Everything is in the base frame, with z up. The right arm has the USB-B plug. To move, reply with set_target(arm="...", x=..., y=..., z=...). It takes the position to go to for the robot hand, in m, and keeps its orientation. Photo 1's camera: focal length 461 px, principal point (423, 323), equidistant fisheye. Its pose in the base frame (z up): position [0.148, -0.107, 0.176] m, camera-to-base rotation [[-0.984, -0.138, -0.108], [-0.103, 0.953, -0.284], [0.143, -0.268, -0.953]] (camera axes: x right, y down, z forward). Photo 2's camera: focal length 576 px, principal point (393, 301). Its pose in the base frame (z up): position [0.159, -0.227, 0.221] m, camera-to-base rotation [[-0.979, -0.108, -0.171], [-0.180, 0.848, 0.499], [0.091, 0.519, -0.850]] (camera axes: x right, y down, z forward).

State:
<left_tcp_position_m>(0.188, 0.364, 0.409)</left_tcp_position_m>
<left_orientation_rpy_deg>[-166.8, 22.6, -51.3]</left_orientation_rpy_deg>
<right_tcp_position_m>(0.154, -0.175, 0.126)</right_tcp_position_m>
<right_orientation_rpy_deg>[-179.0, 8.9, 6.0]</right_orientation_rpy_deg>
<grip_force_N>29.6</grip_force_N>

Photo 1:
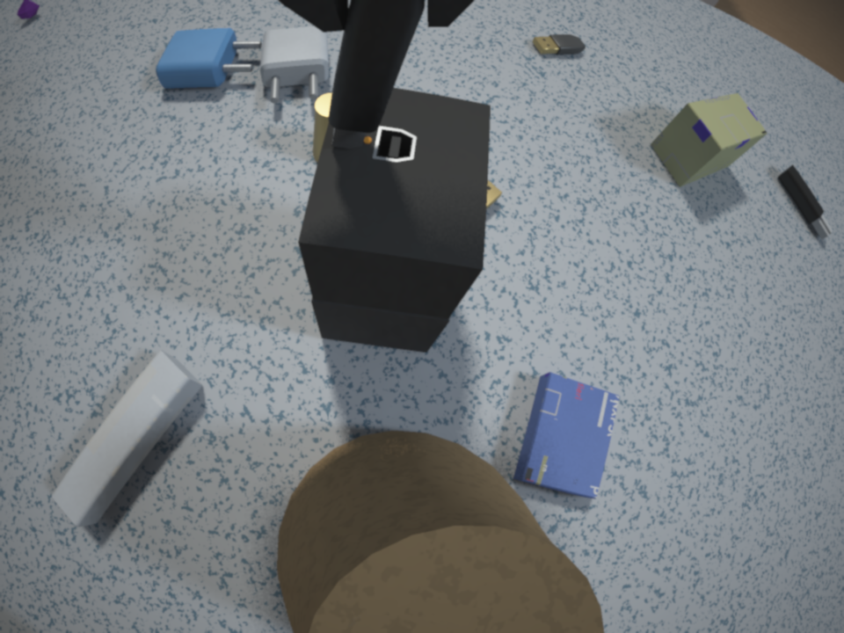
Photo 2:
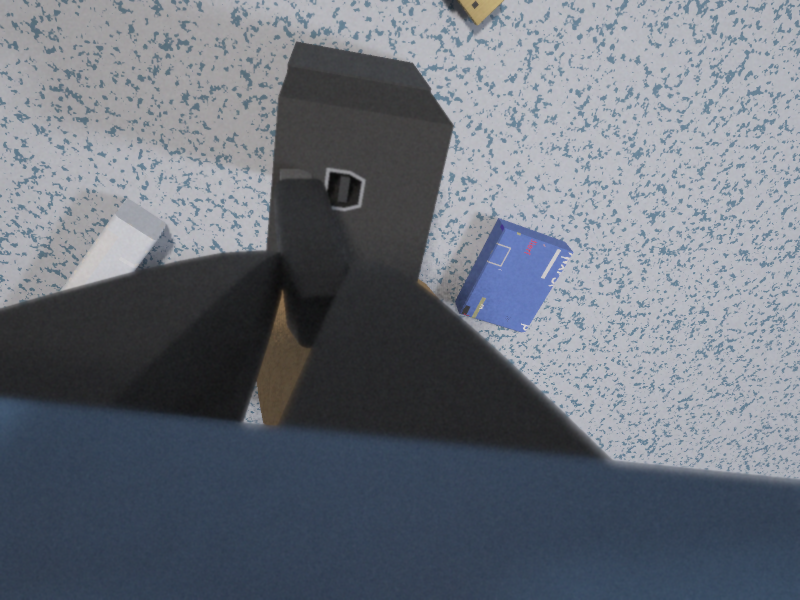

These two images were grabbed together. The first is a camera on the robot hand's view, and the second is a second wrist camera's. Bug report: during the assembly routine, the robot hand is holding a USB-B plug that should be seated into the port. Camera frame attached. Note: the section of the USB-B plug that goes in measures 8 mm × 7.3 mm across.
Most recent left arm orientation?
[-166.8, 22.6, -51.3]

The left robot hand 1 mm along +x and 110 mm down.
set_target(arm="left", x=0.189, y=0.364, z=0.299)
